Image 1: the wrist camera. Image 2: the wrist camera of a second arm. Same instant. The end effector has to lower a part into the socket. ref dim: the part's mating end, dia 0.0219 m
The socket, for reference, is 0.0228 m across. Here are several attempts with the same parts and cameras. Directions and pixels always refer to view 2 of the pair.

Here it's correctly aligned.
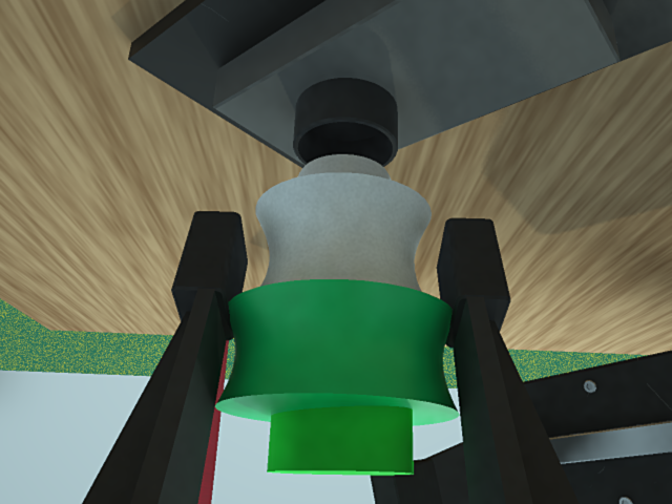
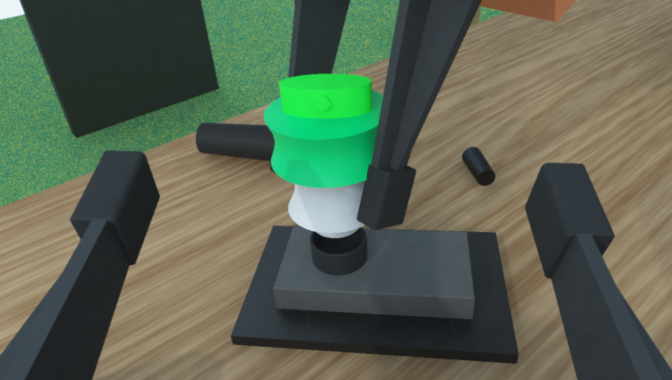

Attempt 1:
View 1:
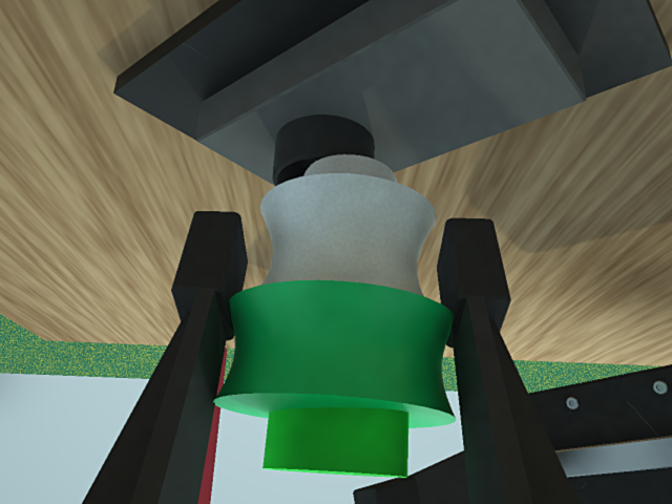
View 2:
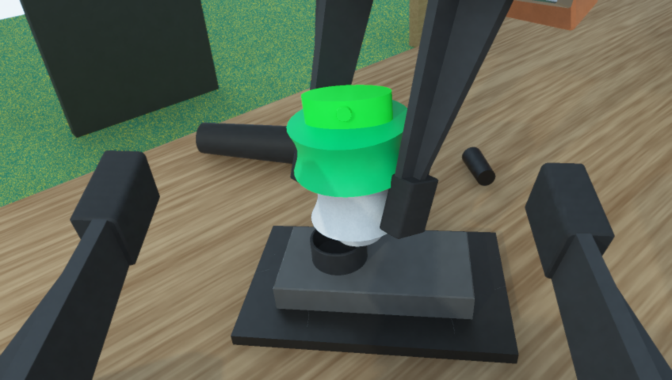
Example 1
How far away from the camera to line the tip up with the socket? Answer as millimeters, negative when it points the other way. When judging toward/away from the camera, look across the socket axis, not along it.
+0.4

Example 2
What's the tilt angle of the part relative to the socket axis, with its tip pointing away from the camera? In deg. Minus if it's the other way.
-1
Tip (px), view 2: [359, 231]
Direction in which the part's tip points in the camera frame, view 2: [0.10, 0.84, 0.54]

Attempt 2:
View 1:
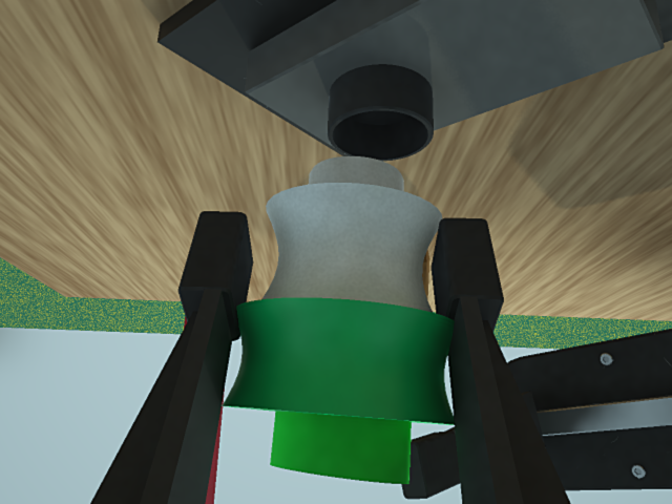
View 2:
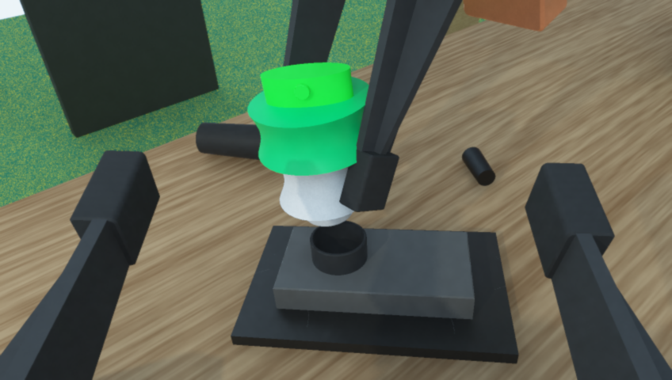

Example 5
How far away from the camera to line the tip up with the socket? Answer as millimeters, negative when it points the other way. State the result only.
-4.6

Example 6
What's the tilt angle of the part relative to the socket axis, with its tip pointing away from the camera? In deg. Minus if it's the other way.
0
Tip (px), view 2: [329, 211]
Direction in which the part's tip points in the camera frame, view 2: [0.13, 0.83, 0.55]

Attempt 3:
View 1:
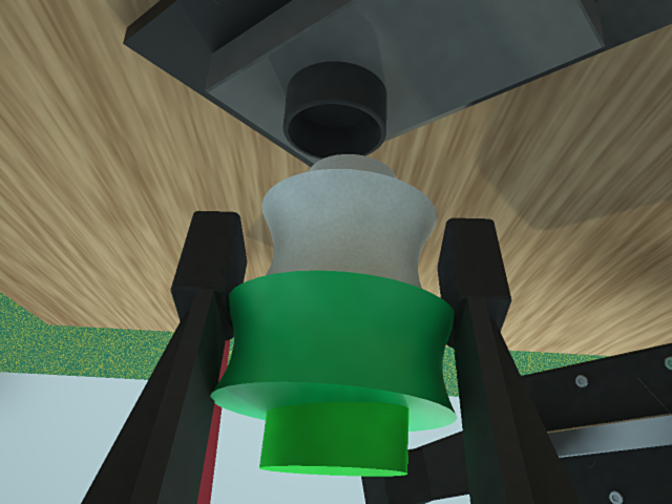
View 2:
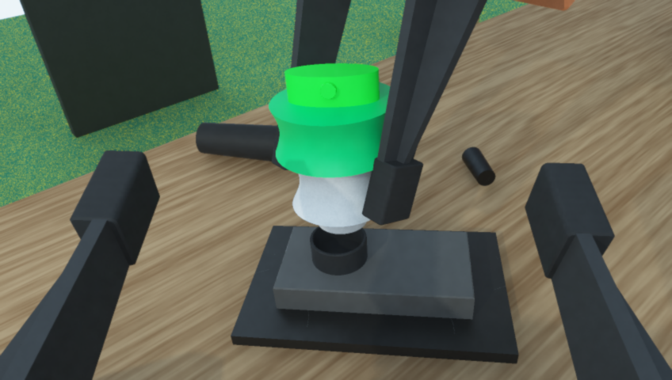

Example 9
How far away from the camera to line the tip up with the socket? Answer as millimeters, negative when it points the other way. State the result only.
+4.1

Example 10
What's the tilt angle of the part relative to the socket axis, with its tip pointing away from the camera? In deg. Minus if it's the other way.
-3
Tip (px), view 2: [342, 219]
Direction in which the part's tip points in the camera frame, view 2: [0.07, 0.86, 0.51]

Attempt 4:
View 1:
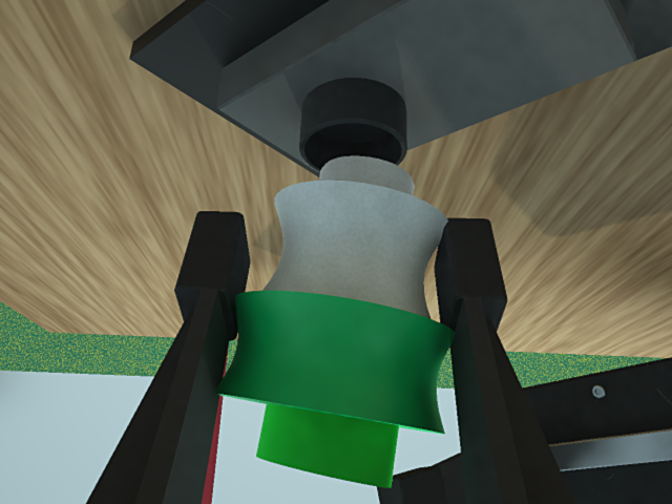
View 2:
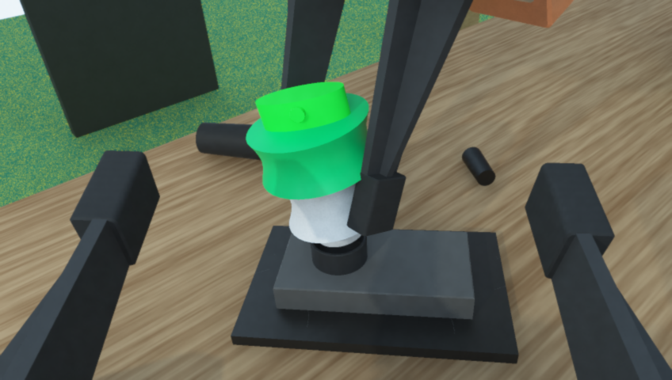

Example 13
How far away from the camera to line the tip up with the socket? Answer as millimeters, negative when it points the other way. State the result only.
+3.6

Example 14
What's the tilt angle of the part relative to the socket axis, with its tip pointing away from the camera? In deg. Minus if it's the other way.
-2
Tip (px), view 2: [340, 231]
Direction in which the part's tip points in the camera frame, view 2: [0.24, 0.82, 0.52]
